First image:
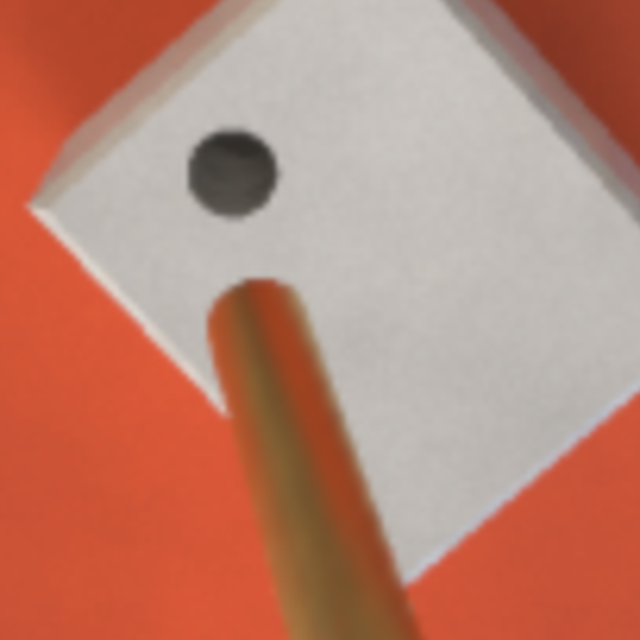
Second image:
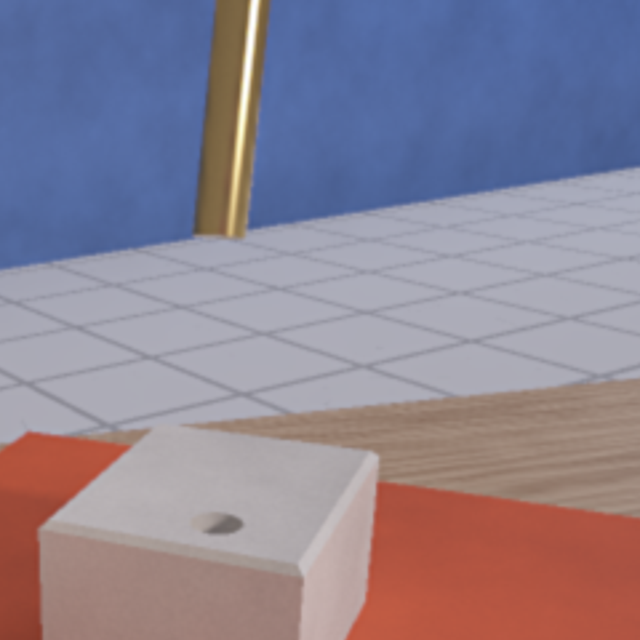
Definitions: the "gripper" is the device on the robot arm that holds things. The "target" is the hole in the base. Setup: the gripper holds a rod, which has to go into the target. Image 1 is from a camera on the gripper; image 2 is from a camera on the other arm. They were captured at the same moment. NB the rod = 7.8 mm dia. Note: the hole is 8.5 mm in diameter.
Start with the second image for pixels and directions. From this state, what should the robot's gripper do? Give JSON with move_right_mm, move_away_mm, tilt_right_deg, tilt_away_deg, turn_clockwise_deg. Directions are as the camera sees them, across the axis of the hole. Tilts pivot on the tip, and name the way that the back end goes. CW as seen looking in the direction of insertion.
{"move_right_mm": 1.2, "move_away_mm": -4.6, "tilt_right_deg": -4, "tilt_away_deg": -15, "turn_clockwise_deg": 0}
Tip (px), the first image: [257, 325]
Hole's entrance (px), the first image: [232, 173]
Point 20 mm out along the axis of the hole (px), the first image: [217, 227]
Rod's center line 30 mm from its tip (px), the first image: [325, 544]
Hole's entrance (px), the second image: [216, 523]
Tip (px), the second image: [218, 237]
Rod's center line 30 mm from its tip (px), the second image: [240, 21]
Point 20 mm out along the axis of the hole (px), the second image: [220, 403]
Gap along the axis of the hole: 44.1 mm
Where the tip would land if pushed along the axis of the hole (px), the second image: [209, 511]
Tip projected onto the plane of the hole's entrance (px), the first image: [281, 187]
